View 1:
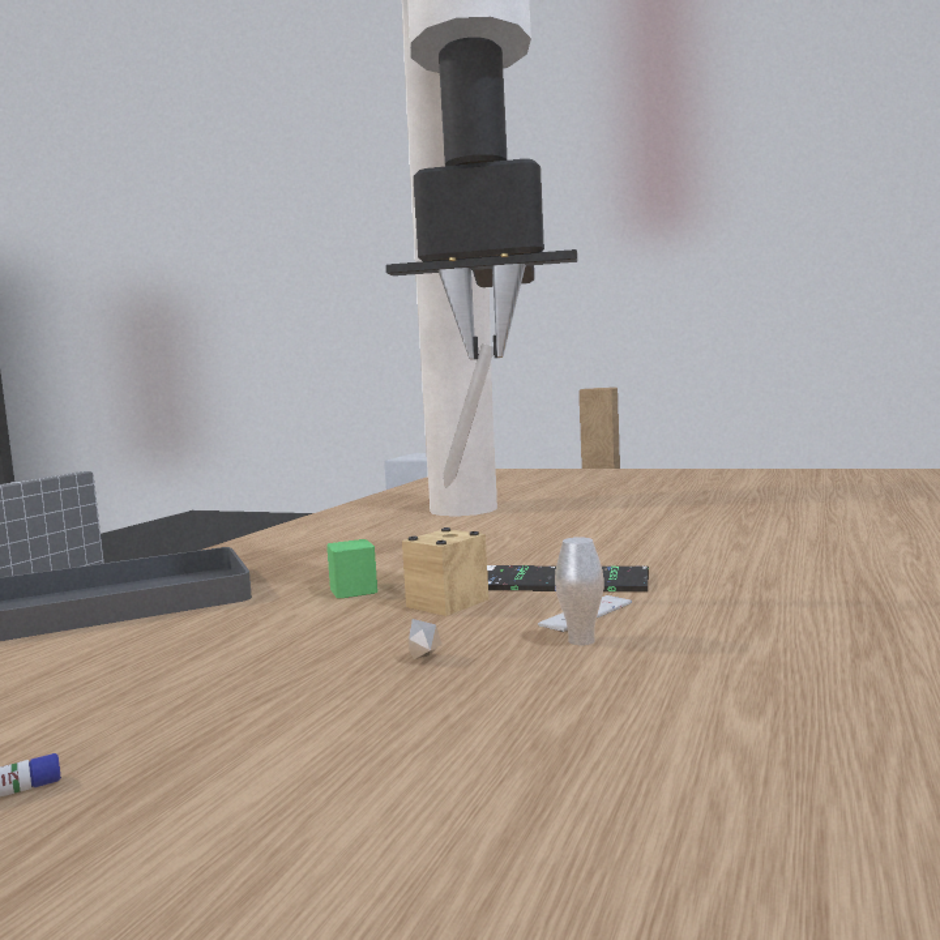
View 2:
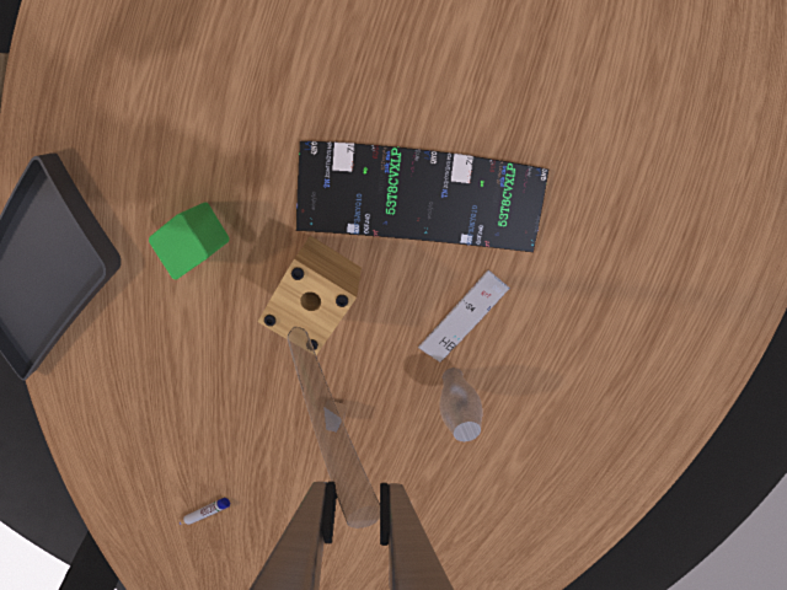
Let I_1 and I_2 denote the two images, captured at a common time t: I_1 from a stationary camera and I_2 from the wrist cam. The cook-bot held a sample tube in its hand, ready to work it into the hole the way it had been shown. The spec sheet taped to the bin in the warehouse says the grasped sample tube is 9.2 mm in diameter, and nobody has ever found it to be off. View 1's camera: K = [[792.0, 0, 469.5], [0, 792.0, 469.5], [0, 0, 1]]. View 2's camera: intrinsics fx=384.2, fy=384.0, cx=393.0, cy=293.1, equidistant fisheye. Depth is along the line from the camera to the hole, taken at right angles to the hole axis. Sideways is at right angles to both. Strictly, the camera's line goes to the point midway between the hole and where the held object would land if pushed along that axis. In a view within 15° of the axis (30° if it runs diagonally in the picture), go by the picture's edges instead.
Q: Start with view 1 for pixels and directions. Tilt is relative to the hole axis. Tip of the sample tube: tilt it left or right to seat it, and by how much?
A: Right by 20°

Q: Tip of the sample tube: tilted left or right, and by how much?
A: Left by 20°

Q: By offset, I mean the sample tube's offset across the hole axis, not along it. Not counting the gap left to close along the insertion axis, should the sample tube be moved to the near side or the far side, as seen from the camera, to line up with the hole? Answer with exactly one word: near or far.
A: near

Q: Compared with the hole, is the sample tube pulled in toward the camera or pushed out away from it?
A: Pushed out

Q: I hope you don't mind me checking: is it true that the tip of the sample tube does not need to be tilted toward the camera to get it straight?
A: No
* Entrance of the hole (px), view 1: (450,535)
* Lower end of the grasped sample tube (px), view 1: (445,487)
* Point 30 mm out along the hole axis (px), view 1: (447,492)
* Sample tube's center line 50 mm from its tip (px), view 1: (466,417)
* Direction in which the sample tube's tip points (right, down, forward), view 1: [-0.29, 0.94, 0.17]
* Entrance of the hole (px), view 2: (310,301)
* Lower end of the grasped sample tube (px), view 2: (295,328)
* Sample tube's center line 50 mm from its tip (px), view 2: (317,395)
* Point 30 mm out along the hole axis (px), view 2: (299,328)
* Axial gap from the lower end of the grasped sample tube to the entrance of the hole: 33.5 mm
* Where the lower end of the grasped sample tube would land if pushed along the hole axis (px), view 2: (308,297)
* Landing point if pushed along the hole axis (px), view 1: (448,535)
